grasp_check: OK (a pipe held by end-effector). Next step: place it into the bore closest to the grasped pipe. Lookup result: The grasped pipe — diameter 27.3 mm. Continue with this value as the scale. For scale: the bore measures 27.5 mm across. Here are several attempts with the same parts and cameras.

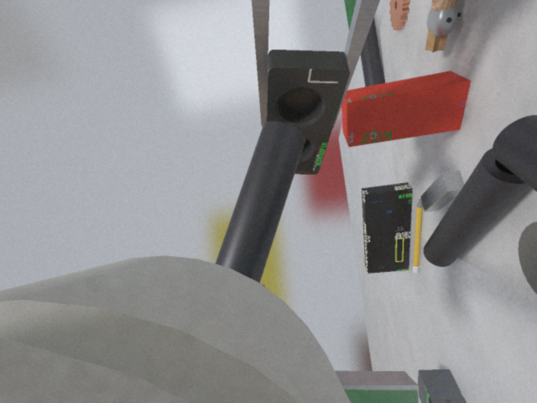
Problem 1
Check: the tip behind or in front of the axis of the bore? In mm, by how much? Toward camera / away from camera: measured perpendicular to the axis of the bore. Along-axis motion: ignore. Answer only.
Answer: 3.8 mm behind

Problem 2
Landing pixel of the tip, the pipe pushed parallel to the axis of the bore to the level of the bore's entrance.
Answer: (283, 115)

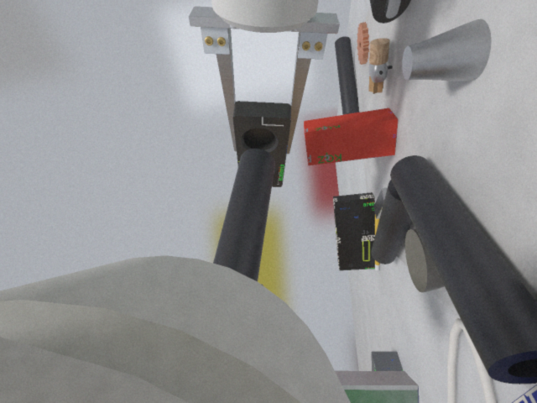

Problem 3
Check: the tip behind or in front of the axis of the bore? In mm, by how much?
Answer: 6.8 mm in front

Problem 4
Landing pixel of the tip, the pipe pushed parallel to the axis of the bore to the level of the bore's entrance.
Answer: (259, 136)

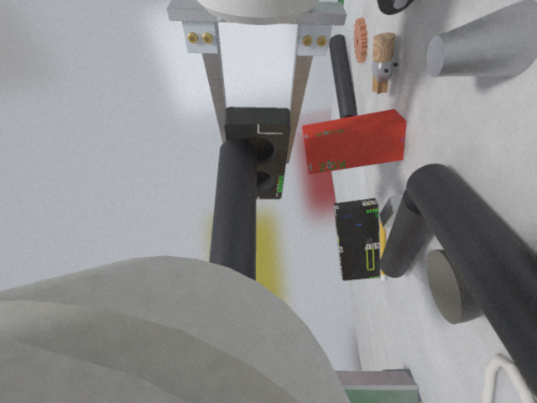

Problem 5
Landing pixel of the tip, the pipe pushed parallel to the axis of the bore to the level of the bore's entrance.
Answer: (238, 151)

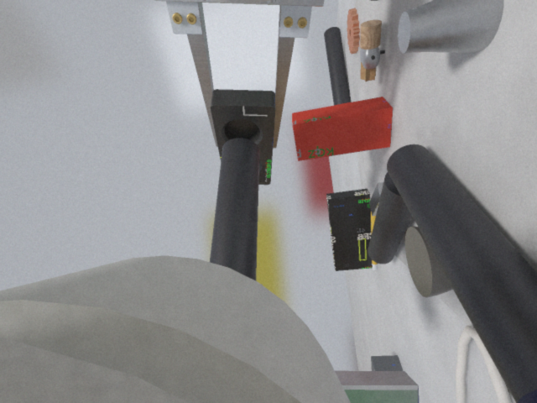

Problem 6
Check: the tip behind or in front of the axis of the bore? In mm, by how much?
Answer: 0.0 mm

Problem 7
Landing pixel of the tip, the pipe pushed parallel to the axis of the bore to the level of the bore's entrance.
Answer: (242, 134)

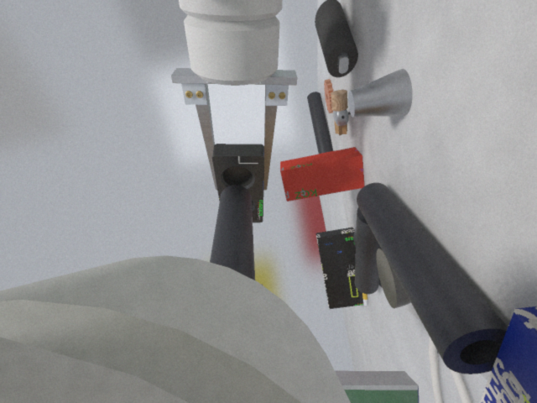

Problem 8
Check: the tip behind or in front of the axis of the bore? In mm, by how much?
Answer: 2.8 mm behind

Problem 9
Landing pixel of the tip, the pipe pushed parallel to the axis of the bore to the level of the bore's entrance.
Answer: (237, 180)
